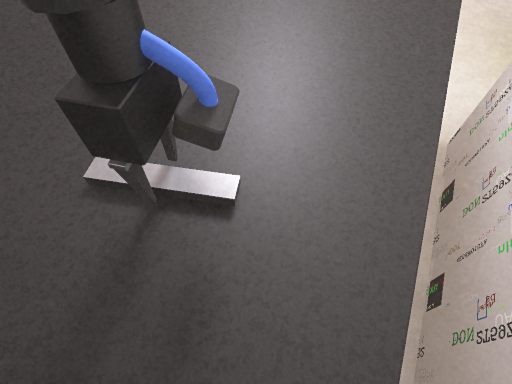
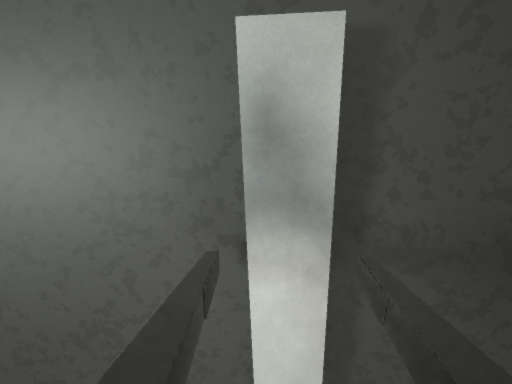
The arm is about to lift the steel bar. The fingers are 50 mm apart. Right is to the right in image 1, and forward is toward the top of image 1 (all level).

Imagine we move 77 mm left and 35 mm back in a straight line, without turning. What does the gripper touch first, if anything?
The steel bar
